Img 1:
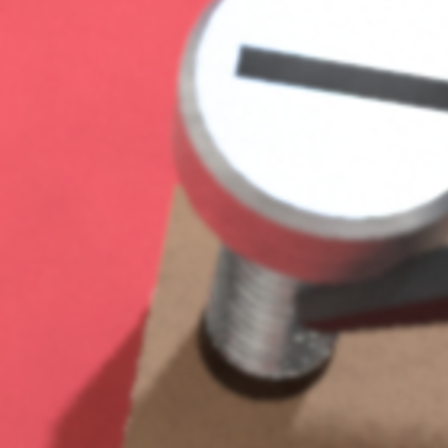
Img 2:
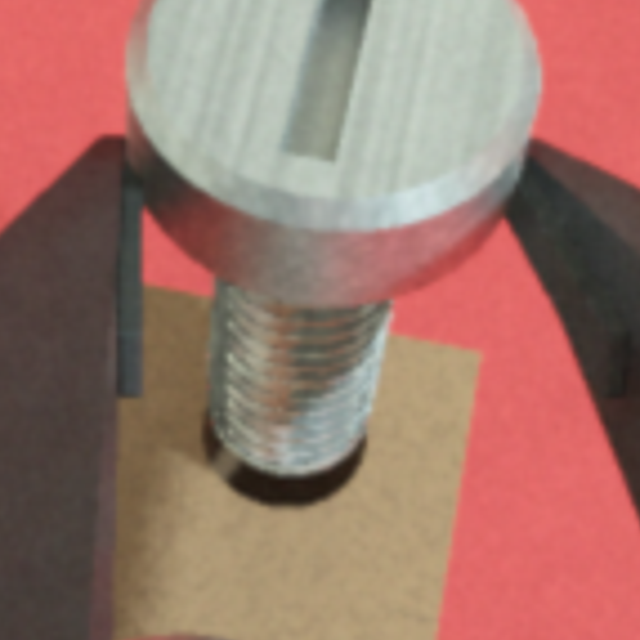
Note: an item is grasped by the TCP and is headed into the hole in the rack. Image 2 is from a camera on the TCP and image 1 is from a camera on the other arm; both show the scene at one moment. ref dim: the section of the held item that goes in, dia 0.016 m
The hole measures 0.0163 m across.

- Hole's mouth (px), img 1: (266, 337)
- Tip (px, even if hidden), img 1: (273, 316)
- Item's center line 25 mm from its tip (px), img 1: (304, 220)
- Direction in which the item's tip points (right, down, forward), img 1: [0.02, 0.31, 0.95]
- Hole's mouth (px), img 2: (284, 433)
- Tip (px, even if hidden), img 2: (288, 404)
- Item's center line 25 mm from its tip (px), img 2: (306, 262)
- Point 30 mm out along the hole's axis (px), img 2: (305, 268)
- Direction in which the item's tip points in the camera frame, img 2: [0.00, 0.58, 0.81]
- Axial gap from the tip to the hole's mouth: 6.2 mm
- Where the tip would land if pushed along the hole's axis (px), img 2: (284, 434)
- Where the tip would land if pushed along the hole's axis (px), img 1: (267, 337)
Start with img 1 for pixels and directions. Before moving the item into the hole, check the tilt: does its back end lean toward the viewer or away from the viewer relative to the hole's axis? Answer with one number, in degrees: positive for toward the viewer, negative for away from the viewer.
0
